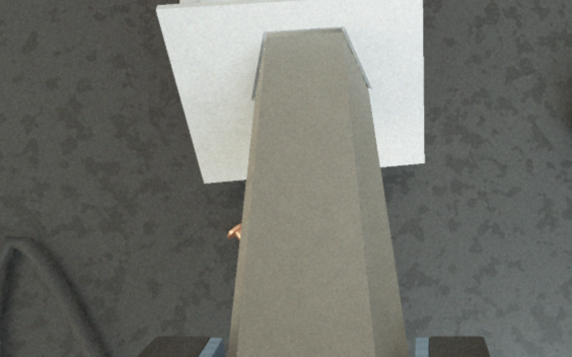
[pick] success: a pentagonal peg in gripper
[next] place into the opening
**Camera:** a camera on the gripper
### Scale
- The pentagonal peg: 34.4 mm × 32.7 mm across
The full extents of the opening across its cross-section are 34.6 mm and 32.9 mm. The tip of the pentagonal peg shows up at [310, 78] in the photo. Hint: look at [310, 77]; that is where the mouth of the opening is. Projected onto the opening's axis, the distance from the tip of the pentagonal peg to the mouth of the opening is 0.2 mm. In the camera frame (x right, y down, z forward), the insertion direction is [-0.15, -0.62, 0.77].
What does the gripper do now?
It's lined up and straight, so guide it straight in.
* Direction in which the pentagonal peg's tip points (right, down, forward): [-0.15, -0.62, 0.77]
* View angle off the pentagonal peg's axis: 29.0°
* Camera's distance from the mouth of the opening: 20.6 cm
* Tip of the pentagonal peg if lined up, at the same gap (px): [310, 78]
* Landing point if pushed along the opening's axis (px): [310, 77]
